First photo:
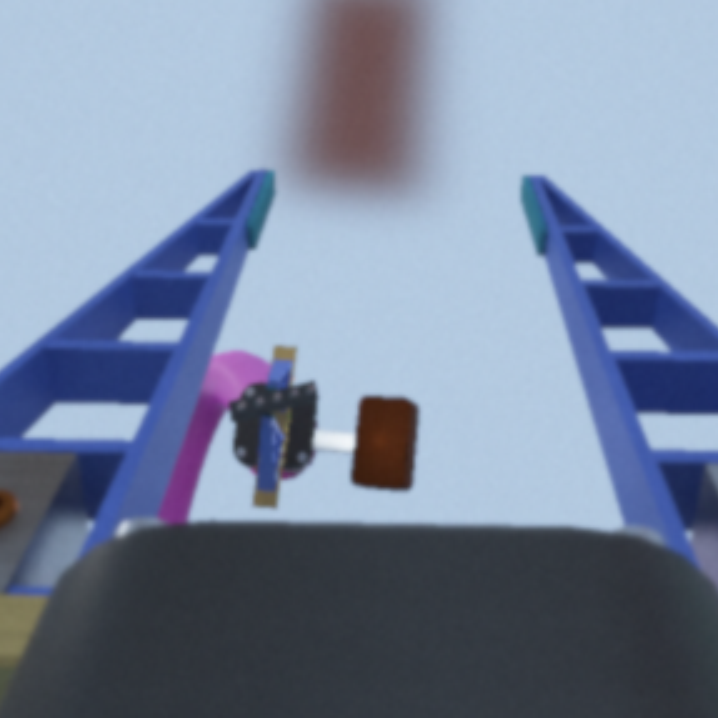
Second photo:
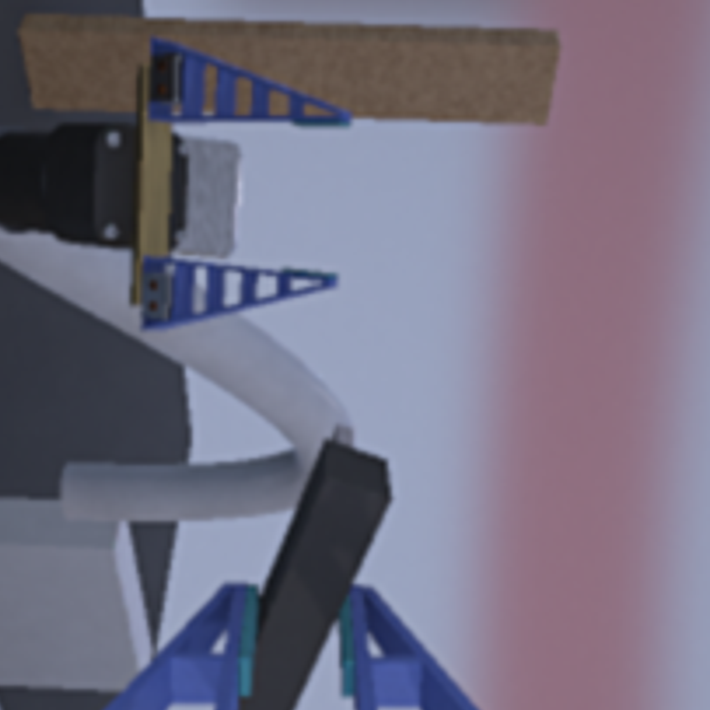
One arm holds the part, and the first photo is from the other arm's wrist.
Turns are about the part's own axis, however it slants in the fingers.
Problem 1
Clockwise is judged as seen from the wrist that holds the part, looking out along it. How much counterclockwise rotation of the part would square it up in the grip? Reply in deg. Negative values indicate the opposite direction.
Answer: 19
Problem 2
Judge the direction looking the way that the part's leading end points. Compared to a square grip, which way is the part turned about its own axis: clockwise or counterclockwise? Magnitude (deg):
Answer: 19° clockwise
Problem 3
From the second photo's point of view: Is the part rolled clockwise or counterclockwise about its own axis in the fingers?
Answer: clockwise
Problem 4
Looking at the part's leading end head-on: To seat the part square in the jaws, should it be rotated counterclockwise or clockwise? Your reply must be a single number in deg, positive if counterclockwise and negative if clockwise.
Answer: -19
